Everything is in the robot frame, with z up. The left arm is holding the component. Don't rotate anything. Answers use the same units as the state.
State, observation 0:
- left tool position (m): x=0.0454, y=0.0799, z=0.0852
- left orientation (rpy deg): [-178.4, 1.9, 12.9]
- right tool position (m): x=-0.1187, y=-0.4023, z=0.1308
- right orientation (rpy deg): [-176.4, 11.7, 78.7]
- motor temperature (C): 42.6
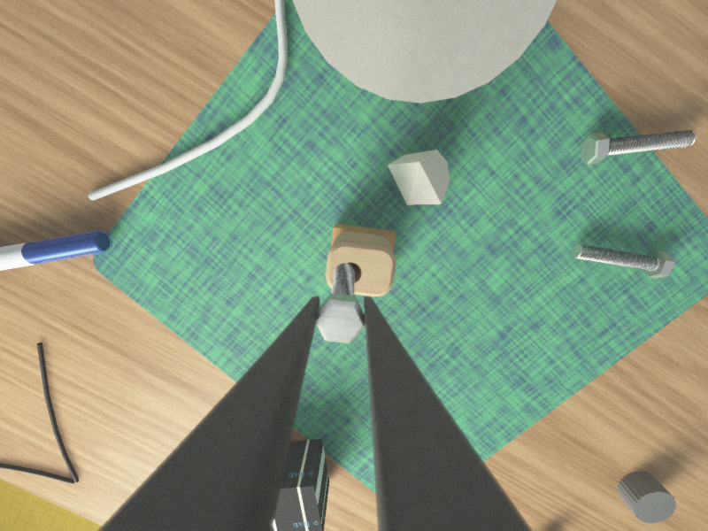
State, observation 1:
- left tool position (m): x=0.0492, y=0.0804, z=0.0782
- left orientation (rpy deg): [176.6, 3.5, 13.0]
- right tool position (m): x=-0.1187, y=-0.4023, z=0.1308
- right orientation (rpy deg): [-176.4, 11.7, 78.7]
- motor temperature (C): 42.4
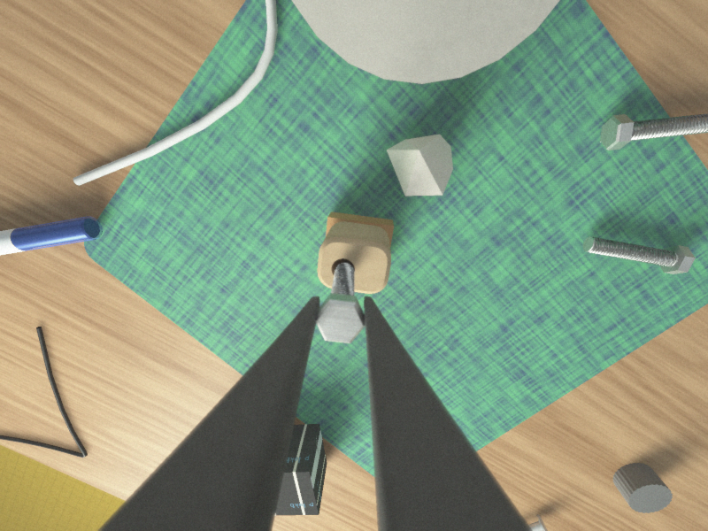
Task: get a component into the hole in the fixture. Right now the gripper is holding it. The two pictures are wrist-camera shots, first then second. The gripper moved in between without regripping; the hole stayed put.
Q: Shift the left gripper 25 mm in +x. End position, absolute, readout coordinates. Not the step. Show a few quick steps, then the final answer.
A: Now at x=0.0492, y=0.0804, z=0.0782
Move by x=0.0250, y=0.0000, z=0.0000
x: 0.0492 + 0.0250 = 0.0742
y: 0.0804 + 0.0000 = 0.0804
z: 0.0782 + 0.0000 = 0.0782
Answer: x=0.0742, y=0.0804, z=0.0782
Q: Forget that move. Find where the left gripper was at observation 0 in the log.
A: x=0.0454, y=0.0799, z=0.0852
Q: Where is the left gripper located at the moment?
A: x=0.0492, y=0.0804, z=0.0782
